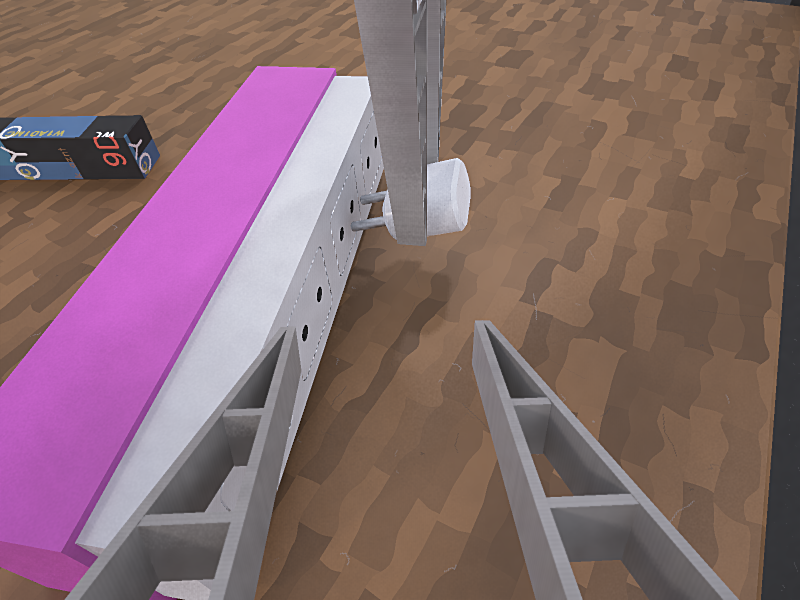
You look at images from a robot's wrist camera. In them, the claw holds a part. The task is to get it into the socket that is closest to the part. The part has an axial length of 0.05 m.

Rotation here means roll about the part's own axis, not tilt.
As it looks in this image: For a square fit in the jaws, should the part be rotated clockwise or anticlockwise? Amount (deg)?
0°
